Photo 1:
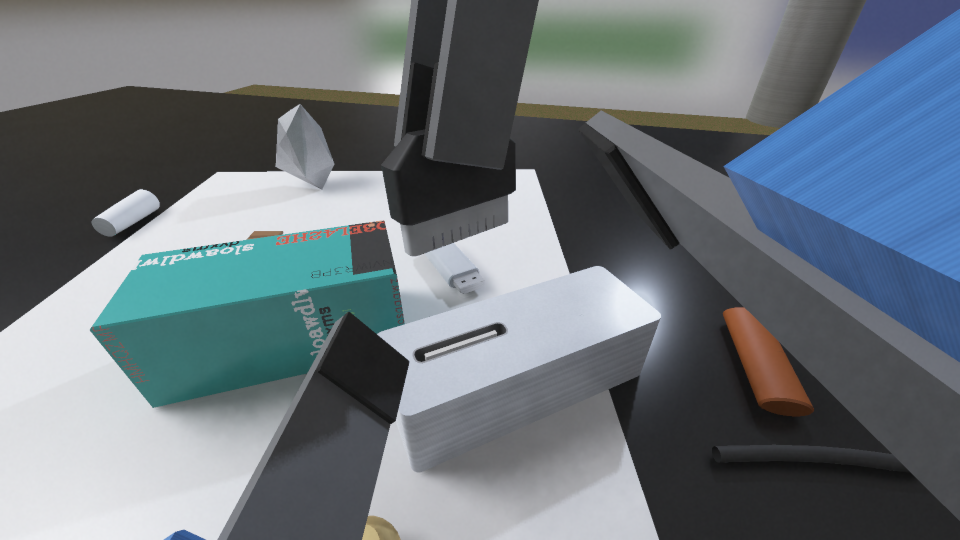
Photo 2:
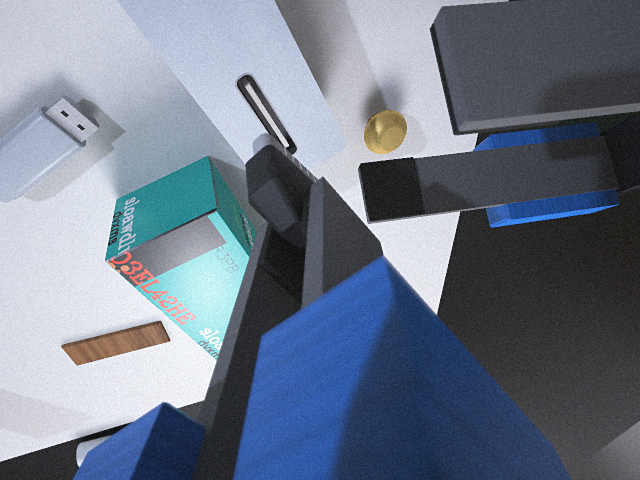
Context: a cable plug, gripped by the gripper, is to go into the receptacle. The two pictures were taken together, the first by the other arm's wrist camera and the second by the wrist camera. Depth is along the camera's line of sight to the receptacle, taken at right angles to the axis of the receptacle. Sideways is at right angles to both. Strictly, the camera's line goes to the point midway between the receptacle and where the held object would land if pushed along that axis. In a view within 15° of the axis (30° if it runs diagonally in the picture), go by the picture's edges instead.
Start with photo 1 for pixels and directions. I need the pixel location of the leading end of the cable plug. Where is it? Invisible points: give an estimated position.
[459, 235]
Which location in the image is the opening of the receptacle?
[461, 341]
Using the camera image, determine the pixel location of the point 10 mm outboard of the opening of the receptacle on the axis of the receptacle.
[460, 319]
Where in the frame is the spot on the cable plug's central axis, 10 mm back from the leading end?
[456, 200]
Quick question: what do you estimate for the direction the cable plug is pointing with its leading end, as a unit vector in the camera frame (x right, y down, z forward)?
[0.05, 0.86, 0.50]
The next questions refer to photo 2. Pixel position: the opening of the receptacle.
[269, 119]
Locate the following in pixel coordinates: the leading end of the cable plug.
[301, 177]
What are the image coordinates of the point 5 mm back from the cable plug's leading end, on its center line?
[304, 188]
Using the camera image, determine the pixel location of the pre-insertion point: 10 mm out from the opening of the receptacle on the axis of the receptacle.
[275, 131]
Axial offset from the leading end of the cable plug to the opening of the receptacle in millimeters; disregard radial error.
42 mm
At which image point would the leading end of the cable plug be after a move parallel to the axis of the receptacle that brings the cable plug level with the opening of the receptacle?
[270, 116]
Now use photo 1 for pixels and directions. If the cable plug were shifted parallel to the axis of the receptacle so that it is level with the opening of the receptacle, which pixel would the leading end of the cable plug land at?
[463, 342]
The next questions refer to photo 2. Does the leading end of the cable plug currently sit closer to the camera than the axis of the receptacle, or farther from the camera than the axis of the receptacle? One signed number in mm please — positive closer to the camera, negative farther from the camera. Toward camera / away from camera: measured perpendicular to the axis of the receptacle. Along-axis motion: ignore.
0
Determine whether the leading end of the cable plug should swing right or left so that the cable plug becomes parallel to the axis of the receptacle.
Left
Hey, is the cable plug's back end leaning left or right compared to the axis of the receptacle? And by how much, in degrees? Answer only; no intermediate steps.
6 deg left
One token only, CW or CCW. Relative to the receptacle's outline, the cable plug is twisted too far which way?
CCW
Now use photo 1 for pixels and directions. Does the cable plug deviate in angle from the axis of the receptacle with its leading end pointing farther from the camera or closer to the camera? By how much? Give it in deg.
6 deg closer
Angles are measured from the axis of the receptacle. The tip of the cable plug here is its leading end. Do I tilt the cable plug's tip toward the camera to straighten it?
No.
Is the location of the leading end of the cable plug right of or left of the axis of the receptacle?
Right
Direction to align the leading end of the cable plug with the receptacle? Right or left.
Left
